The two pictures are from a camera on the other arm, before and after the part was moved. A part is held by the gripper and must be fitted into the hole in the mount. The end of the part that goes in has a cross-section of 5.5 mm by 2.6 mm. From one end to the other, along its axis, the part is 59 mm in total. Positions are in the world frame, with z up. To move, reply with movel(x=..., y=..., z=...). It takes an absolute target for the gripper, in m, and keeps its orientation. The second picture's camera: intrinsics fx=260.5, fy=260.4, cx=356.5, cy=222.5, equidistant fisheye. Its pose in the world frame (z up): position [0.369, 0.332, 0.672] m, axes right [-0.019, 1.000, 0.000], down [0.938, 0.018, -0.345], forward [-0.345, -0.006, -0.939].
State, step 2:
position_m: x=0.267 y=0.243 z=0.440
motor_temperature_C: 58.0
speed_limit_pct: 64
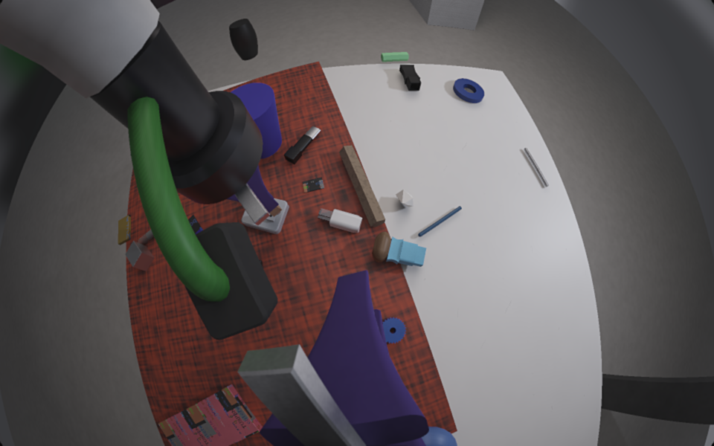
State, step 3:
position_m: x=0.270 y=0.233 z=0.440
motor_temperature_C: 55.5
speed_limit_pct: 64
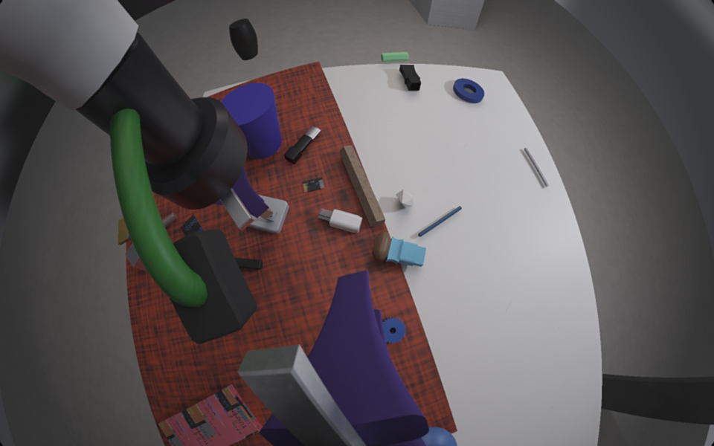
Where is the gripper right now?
x=0.270 y=0.233 z=0.440
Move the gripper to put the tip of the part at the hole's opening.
movel(x=0.268, y=0.233, z=0.438)
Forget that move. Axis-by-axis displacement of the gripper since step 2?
x=0.003 y=-0.010 z=0.000
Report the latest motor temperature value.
55.5 C
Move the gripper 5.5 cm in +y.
movel(x=0.270, y=0.288, z=0.440)
